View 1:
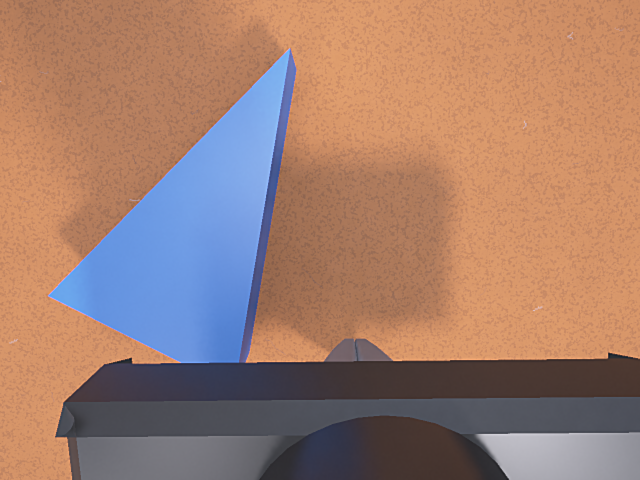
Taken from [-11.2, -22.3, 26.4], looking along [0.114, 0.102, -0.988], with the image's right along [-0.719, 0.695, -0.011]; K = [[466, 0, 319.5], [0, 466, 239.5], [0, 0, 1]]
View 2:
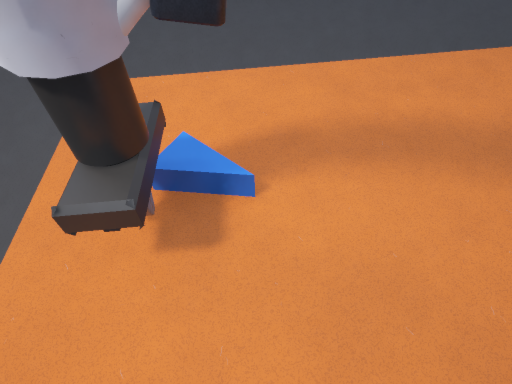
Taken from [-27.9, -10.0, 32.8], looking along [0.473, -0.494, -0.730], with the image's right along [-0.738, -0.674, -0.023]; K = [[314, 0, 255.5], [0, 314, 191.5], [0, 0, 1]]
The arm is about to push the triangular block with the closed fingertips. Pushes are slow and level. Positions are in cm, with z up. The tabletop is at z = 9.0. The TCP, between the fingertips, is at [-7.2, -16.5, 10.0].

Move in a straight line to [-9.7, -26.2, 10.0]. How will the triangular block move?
It slides, and turns counterclockwise by about 30° (seen from above).
